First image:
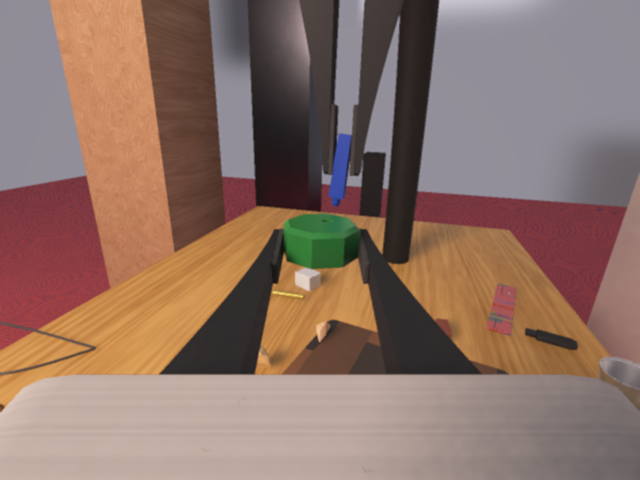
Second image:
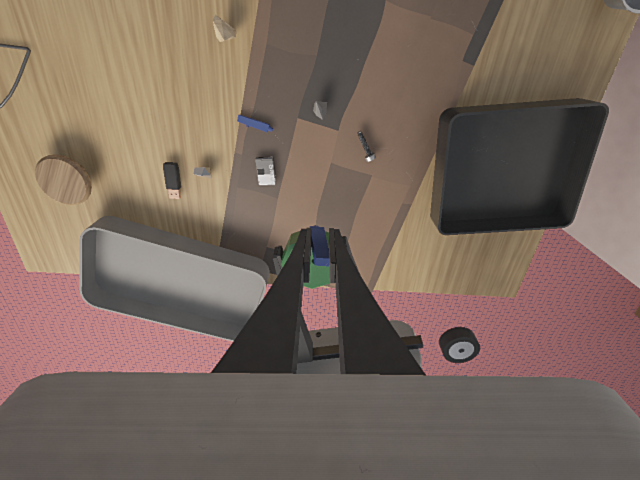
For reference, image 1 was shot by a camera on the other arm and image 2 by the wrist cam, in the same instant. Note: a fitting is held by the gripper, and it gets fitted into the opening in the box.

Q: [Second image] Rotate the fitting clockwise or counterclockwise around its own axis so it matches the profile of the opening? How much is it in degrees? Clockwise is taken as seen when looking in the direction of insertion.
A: Unclear from this view: somewhere between 16° clockwise and 19° counterclockwise. A closer look or another angle would help.

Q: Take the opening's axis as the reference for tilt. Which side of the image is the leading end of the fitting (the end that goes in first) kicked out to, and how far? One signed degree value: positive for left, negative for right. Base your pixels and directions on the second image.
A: 6°

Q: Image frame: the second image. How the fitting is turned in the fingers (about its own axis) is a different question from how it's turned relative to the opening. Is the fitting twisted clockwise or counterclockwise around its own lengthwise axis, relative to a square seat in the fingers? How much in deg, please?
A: Unclear from this view: somewhere between 23° clockwise and 12° counterclockwise. I'd look again from closer, or from another side.

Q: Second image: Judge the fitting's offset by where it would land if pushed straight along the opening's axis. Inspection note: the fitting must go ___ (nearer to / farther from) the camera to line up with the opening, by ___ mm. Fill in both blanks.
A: Farther from, 23.6 mm

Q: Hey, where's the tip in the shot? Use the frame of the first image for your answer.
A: [335, 205]

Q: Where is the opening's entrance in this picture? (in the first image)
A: [327, 220]

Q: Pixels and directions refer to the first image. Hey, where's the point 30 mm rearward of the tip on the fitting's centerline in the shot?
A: [343, 149]

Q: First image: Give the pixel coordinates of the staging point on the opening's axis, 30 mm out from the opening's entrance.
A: [329, 157]

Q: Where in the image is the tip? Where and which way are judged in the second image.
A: [315, 226]

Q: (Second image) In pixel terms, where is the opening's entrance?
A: [316, 261]

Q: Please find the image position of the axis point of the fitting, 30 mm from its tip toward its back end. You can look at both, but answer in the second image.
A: [320, 254]

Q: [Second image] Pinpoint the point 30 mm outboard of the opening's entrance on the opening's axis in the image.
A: [315, 293]

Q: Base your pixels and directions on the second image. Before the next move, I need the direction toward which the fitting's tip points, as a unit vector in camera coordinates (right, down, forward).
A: [-0.10, -0.47, 0.88]

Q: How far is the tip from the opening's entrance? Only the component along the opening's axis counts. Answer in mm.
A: 1.6 mm

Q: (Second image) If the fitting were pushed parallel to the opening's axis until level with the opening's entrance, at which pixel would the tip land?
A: [315, 225]

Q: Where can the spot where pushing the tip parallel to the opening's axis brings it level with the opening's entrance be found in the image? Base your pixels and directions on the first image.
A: [335, 208]
